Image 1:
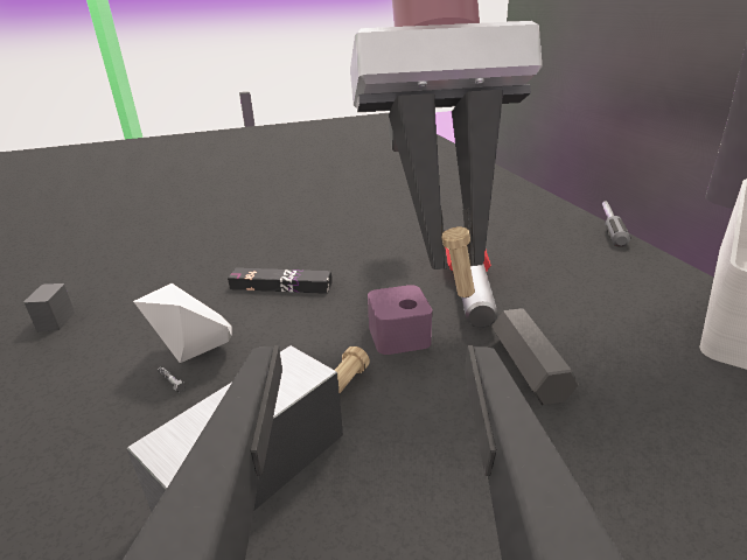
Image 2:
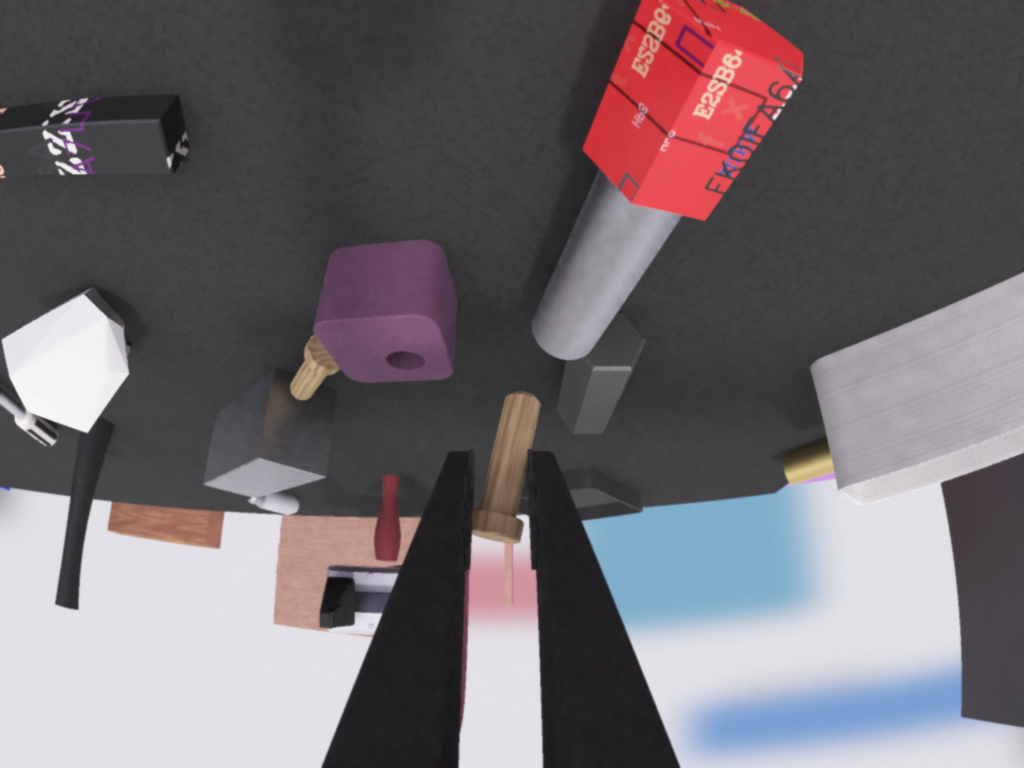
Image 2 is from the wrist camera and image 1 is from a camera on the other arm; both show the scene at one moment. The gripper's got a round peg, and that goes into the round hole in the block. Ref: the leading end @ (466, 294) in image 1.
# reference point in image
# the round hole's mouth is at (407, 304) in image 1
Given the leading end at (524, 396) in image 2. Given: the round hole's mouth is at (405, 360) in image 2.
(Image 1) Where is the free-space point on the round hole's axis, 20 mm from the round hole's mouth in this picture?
(407, 278)
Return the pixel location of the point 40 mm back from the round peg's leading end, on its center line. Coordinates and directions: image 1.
(456, 241)
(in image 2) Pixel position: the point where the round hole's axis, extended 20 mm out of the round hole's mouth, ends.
(400, 420)
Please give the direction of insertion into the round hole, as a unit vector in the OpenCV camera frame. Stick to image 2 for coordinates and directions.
[0.00, -0.90, 0.43]
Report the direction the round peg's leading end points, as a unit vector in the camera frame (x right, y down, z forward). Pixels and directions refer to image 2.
[0.22, -0.88, 0.42]
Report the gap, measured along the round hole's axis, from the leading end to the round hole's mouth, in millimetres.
8.4 mm
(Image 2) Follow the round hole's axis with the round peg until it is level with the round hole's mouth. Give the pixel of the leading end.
(523, 372)
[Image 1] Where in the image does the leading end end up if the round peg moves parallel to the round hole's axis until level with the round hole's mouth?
(466, 305)
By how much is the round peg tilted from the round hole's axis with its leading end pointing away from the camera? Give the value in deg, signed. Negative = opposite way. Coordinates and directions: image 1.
4
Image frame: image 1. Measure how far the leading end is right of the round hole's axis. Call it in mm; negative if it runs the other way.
38.2
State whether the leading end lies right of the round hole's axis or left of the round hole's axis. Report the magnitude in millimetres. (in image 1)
Right, 38.2 mm
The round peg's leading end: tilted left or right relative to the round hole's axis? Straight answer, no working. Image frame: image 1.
Right
